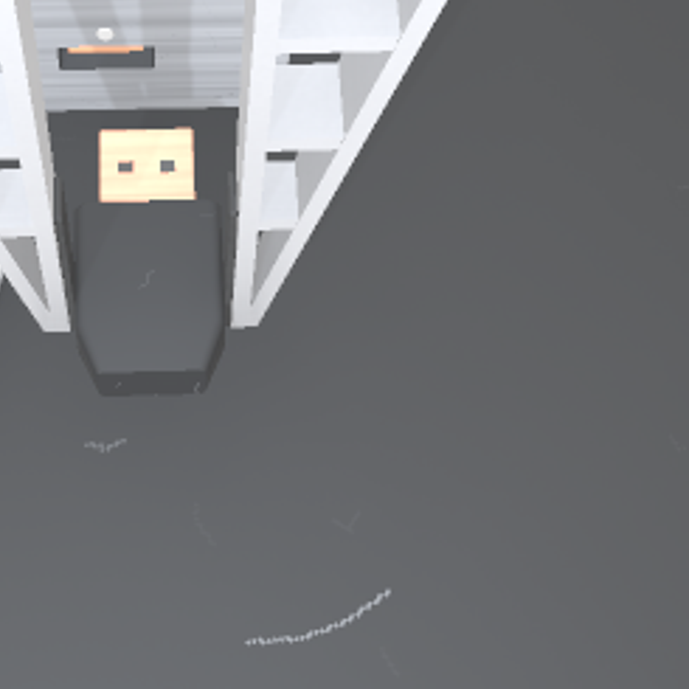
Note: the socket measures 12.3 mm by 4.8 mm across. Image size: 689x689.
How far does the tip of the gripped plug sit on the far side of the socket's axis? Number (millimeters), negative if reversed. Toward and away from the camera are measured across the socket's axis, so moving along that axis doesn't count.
+7
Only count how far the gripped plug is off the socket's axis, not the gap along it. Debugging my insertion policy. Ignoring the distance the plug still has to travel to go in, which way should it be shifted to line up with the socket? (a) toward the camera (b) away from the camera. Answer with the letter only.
a
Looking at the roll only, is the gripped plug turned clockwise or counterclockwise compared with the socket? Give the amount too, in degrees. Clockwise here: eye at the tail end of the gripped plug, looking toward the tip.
counterclockwise, 1 degree
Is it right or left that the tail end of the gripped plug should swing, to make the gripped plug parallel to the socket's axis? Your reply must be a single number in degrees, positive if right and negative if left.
0
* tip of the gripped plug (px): (146, 138)
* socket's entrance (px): (106, 58)
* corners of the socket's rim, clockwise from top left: (57, 47), (154, 45), (154, 68), (59, 70)
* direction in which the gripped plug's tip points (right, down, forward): [-0.02, -0.93, 0.36]
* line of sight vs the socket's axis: 54 degrees
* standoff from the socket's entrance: 8 mm
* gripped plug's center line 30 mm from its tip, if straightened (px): (151, 347)
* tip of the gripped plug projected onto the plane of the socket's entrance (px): (145, 87)
